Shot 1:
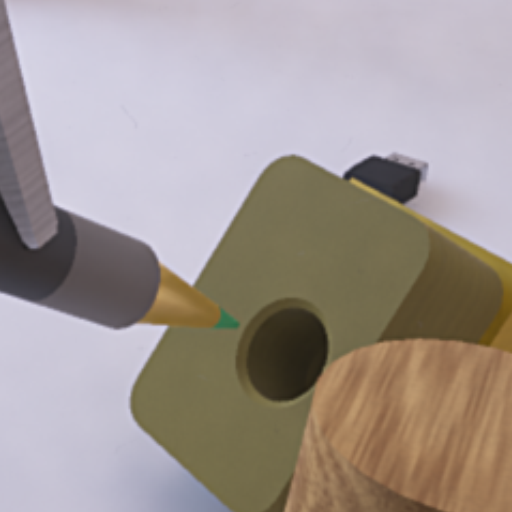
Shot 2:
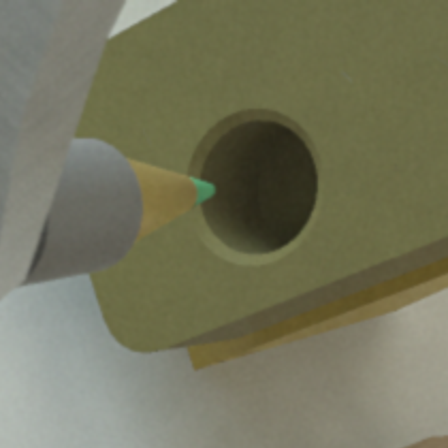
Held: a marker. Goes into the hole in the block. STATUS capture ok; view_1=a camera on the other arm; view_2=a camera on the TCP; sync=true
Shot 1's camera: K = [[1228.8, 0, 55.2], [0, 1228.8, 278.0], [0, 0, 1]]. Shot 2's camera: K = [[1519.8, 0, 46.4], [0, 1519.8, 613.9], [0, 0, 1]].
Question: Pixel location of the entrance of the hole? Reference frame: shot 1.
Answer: (282, 352)

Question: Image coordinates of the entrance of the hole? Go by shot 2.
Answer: (252, 188)

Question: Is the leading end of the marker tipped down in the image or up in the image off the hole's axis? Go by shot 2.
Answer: Up

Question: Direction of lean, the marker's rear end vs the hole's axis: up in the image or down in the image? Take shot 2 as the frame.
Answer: Down

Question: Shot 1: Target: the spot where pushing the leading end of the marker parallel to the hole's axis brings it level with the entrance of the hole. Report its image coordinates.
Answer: (288, 349)

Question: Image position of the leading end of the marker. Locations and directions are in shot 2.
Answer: (209, 190)

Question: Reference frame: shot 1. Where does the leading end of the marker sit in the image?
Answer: (236, 325)

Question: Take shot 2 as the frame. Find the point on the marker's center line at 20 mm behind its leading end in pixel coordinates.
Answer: (136, 199)

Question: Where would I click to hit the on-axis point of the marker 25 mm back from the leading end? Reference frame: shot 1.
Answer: (150, 293)

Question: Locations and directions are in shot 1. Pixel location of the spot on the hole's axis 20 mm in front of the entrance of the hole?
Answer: (219, 324)

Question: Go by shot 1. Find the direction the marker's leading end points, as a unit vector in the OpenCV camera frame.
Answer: [0.69, 0.24, 0.69]

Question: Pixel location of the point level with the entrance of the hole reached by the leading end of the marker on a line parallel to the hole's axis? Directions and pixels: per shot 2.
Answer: (262, 191)

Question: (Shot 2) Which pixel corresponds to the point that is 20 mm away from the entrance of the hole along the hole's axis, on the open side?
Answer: (189, 186)

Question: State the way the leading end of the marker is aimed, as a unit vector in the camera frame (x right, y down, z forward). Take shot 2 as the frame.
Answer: [0.55, -0.28, 0.79]

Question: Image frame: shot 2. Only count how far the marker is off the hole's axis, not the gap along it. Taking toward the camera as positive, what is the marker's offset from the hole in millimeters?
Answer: 1.6 mm

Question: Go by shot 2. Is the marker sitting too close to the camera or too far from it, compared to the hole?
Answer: Too close

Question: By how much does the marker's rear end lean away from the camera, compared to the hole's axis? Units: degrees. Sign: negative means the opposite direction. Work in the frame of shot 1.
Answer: -3

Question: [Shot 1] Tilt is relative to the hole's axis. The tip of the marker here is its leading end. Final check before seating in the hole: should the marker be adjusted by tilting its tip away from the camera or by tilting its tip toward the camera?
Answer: It should be adjusted by tilting its tip 3° toward the camera.
